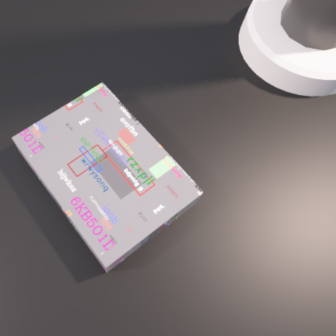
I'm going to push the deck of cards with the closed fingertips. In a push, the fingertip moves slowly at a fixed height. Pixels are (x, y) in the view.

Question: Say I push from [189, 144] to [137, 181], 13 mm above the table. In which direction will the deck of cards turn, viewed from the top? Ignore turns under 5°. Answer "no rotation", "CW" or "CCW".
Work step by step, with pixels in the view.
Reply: In the view, it goes mostly left.
The center of mass is at [104, 170].
The push's line passes below the center of mass.
Pushing left, below the center of mass, turns it clockwise.
Answer: CW
